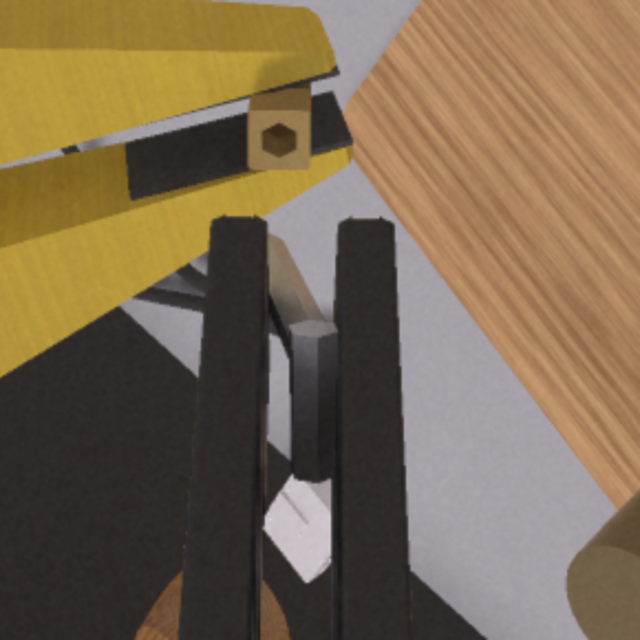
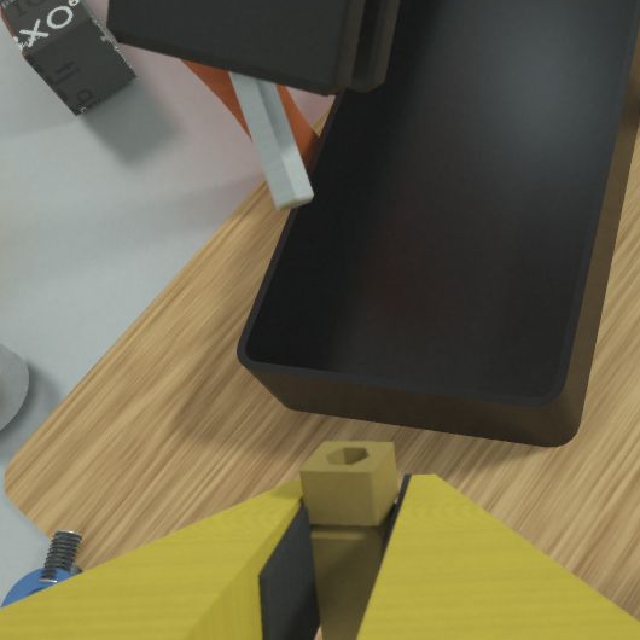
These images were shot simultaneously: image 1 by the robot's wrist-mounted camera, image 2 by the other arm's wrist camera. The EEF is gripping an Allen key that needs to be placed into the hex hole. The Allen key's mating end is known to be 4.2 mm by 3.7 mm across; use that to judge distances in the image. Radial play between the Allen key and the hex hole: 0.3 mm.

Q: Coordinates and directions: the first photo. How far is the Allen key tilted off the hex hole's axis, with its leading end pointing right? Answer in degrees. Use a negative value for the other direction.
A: -9
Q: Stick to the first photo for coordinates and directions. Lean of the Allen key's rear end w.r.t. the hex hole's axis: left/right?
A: right
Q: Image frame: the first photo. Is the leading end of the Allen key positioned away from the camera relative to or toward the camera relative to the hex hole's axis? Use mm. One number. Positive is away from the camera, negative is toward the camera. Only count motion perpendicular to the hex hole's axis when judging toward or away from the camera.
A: -1.8
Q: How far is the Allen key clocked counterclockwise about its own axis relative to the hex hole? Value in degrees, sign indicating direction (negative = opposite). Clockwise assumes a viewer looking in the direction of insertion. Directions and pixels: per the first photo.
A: 0
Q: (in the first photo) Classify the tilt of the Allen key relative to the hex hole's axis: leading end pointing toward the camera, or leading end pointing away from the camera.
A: away
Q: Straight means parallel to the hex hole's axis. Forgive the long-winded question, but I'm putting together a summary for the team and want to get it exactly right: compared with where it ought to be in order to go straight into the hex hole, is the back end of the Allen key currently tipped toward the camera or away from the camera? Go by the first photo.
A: Toward
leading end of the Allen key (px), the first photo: (265, 249)
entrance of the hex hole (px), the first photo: (279, 140)
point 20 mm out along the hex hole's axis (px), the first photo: (274, 228)
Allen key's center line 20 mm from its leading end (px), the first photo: (294, 311)
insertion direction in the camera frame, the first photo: [-0.01, -0.53, 0.85]
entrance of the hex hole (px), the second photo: (347, 455)
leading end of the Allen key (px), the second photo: (295, 204)
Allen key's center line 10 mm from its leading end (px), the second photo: (262, 107)
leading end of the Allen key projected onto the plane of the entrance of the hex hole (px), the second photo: (328, 458)
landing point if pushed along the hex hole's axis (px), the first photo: (272, 126)
